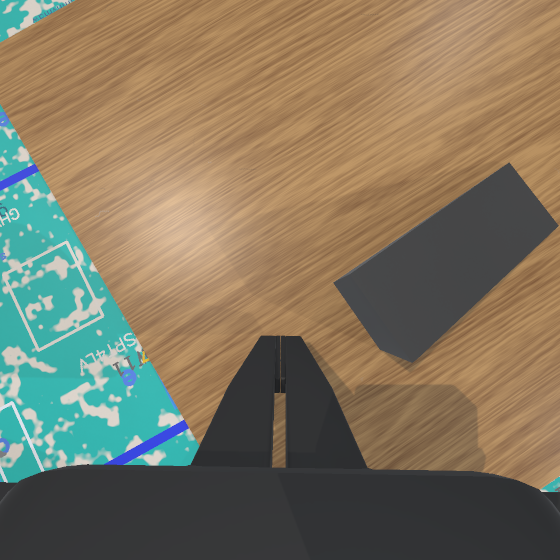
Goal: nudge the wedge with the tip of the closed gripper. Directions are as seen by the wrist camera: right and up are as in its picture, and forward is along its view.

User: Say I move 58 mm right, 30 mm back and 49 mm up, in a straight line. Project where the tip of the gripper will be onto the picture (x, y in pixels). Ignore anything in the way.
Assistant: (445, 221)

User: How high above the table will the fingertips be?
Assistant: 45 mm

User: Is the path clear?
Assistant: No.

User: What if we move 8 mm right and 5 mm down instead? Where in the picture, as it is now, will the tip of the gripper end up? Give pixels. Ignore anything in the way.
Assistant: (299, 352)

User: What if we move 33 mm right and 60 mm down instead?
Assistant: (352, 475)

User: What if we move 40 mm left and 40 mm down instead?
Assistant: (191, 431)
